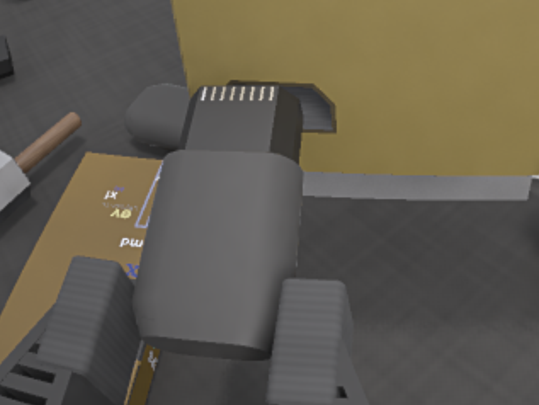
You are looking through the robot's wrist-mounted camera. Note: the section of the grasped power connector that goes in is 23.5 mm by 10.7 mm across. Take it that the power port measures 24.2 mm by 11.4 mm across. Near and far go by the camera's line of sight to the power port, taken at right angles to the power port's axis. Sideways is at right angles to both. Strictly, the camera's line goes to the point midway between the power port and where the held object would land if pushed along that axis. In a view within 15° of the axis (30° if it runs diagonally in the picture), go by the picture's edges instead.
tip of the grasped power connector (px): x=244, y=101
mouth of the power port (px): x=274, y=107
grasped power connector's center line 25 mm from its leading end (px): x=225, y=207
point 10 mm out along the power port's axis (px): x=265, y=138
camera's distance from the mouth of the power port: 13.3 cm
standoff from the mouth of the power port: 2.8 mm
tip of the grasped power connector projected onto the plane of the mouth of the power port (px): x=247, y=93
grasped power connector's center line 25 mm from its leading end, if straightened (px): x=215, y=187
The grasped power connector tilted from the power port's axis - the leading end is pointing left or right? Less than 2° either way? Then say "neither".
left
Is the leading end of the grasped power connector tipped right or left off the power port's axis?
left
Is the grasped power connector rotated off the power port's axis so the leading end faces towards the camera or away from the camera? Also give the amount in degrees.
13° towards
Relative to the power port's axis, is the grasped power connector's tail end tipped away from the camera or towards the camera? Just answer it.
away
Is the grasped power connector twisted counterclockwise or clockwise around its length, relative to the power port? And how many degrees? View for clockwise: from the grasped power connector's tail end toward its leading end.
2° counterclockwise
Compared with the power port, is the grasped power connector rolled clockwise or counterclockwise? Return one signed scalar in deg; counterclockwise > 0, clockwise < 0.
2
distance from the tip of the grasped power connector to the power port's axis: 6.5 mm
